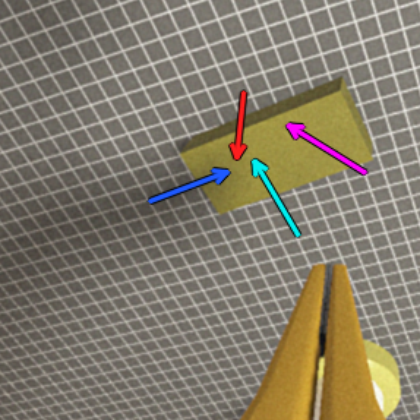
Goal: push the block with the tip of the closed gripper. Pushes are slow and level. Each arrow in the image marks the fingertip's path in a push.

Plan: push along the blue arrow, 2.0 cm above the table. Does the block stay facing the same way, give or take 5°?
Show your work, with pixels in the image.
The push goes from (150, 201) to (226, 172).
In the image, it goes mostly right.
The center of mass is at (279, 147). Projected to the push's height, it's at (277, 153).
The push's line passes through the center of mass.
Pushing right, through the center of mass, slides it with almost no turn.
Answer: Yes.
